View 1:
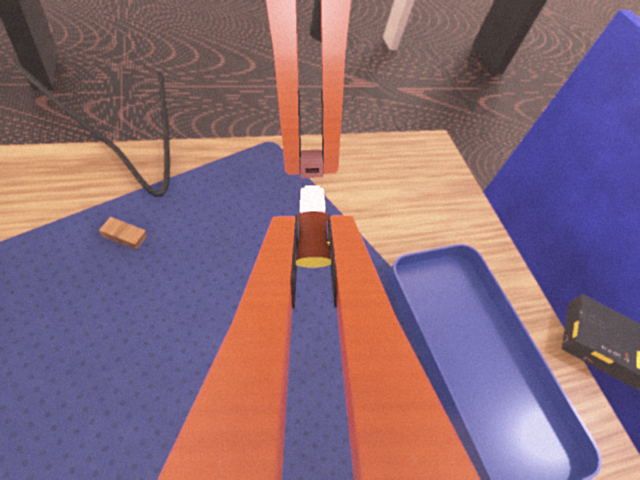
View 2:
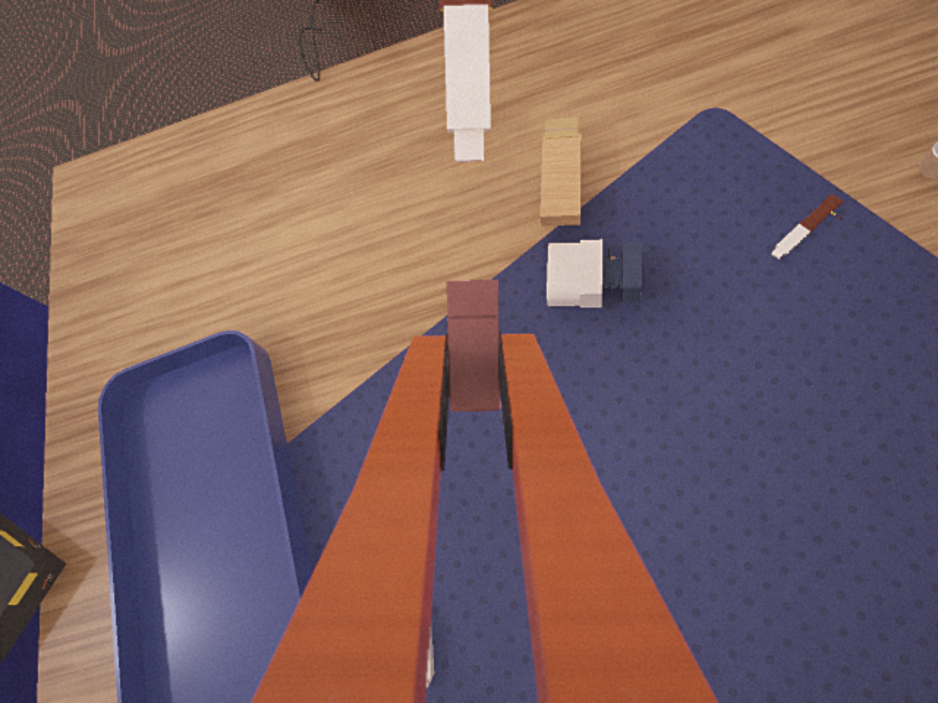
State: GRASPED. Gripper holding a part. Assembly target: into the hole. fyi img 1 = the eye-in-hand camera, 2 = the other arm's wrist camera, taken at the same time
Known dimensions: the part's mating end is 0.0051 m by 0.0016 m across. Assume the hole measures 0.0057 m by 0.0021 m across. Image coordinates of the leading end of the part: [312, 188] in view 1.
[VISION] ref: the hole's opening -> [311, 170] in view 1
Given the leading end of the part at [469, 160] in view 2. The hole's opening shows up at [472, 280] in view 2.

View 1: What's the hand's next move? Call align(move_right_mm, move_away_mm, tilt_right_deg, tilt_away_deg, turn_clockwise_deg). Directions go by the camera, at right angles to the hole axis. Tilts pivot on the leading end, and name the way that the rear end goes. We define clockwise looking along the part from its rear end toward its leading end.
align(0.0, 0.0, 0, 0, 0)
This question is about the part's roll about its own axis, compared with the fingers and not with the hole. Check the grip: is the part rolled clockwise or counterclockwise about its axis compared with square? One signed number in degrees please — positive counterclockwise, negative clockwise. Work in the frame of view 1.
0
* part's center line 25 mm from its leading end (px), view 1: [312, 215]
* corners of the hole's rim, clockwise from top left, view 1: [304, 168], [318, 168], [318, 173], [304, 173]
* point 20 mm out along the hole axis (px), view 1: [312, 187]
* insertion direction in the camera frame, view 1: [-0.02, -0.44, 0.90]
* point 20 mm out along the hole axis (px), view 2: [469, 167]
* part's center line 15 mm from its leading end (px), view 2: [467, 72]
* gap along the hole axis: 21.2 mm
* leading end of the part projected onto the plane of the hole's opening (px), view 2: [472, 280]
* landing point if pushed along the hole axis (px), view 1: [311, 170]
